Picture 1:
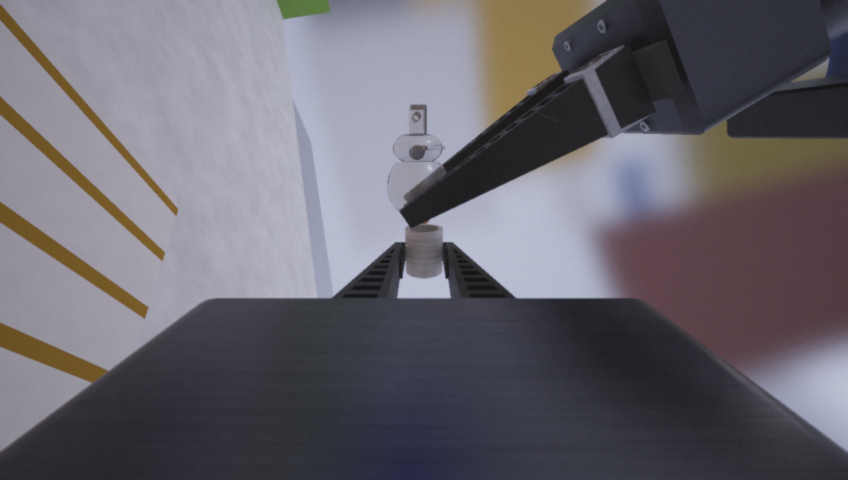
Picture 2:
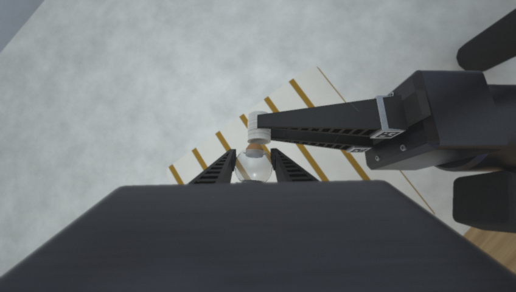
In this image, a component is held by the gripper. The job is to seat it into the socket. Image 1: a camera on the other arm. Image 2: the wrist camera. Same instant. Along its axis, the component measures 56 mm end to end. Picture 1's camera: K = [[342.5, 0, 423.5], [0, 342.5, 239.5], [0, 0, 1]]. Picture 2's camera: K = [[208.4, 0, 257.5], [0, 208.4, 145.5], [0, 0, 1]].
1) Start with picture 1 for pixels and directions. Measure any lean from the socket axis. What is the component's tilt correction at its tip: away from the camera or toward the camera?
The tip needs 3° away from the camera.
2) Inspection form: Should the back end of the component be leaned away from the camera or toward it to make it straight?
The back end should be leaned 3° toward the camera.
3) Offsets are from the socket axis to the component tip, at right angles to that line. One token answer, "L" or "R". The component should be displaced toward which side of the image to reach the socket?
R
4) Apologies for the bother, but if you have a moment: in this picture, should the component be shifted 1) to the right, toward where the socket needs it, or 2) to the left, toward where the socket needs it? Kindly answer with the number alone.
1
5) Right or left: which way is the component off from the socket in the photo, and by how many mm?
Left, 3 mm
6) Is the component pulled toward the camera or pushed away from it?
pushed
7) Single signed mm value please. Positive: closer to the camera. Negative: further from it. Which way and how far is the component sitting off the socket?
-3
